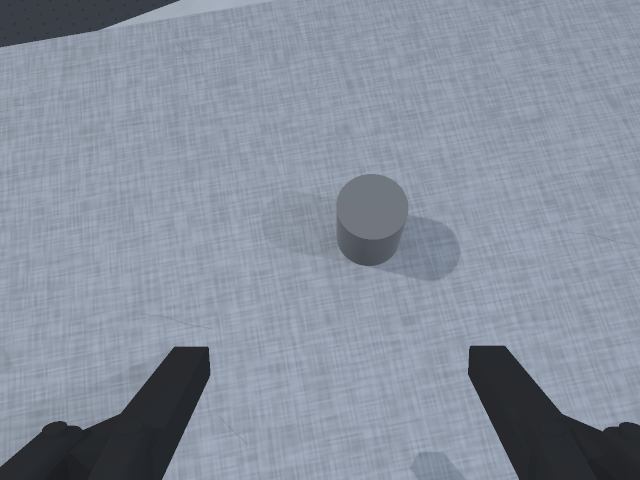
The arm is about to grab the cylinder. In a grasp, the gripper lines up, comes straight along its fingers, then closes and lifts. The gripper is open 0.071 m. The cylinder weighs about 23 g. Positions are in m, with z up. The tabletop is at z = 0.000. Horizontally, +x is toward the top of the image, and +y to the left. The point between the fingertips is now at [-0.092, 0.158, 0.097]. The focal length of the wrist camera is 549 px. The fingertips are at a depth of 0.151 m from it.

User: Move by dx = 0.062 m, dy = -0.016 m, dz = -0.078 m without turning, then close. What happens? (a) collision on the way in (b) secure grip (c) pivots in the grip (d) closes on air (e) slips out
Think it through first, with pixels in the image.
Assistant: Open fingertips: [292, 248] and [451, 246]
Their height above the table: 0.019 m
Way in: clear.
The fingers overlap it by 0.011 m from their tips.
They meet a corner or a slope.
That's too steep for friction to hold.
Answer: e
